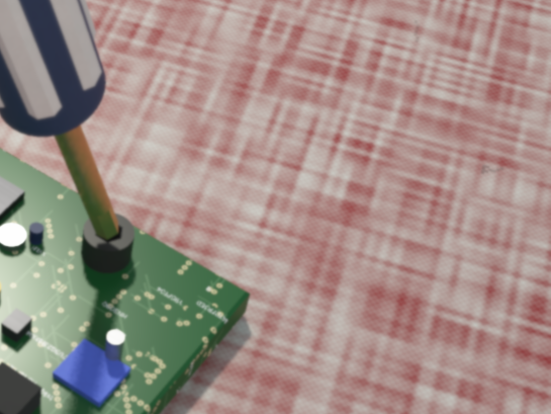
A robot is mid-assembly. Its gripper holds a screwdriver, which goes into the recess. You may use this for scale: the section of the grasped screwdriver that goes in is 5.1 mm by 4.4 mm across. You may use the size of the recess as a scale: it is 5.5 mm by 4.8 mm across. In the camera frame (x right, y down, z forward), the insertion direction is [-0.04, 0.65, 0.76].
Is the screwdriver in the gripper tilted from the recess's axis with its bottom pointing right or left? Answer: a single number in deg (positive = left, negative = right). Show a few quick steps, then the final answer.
Bottom at (107, 229)
50 mm back along its center line: (50, 89)
If it were straight, that would be at (130, 35)
The difference has a component of 72.6 px left
At about 5.95 px/mm, that's 72.6 / 5.95 = 12.2 mm
Its upper end leans asin(12.2 / 50) = 14° that way, so its bottom points right
=> -14

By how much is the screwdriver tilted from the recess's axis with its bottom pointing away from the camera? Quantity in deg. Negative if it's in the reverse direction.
14

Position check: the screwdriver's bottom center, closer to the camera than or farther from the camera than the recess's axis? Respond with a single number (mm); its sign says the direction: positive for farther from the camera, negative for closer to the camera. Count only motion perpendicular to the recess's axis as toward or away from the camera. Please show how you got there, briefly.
Bottom at (107, 229), recess at (108, 231)
Gap along the axis ≈ 3.3 mm
Pushed straight in, it lands at (106, 239)
Its miss has a component of 8.8 px closer to the camera
Scale that way ≈ 3.75 px/mm
Offset = 8.8 / 3.75 = 2.3 mm
=> -2.3
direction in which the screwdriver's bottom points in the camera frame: [0.24, 0.46, 0.86]
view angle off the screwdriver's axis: 30 deg
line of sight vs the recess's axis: 41 deg
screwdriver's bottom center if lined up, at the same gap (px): (110, 220)
